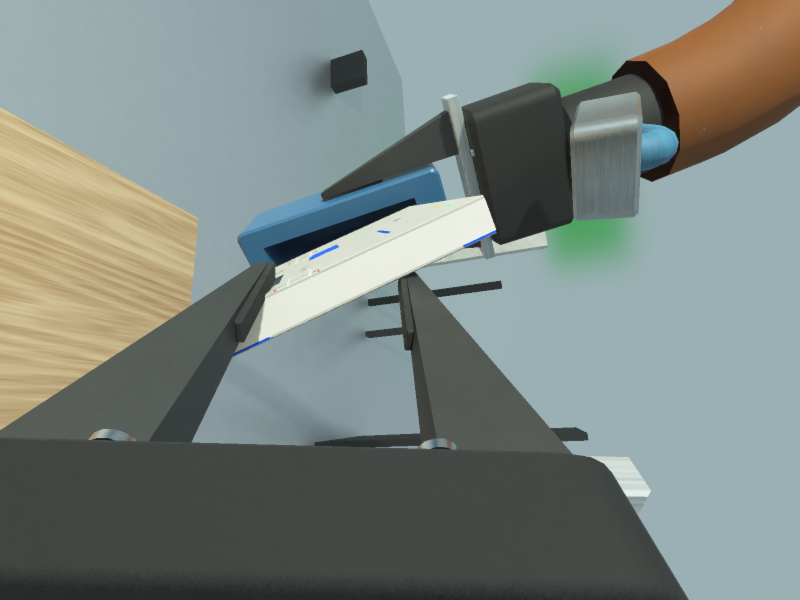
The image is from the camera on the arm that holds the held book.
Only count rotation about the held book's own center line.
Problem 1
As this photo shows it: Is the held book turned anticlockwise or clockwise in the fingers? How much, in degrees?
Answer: 28° anticlockwise
